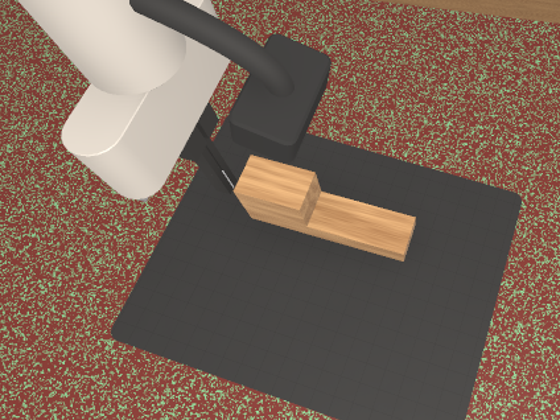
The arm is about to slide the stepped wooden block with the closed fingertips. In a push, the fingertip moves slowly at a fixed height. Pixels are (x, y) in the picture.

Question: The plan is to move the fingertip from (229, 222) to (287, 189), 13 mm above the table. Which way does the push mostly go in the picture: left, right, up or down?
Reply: right

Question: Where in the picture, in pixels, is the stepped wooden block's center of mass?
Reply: (310, 207)

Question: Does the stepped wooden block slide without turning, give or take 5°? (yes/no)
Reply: no
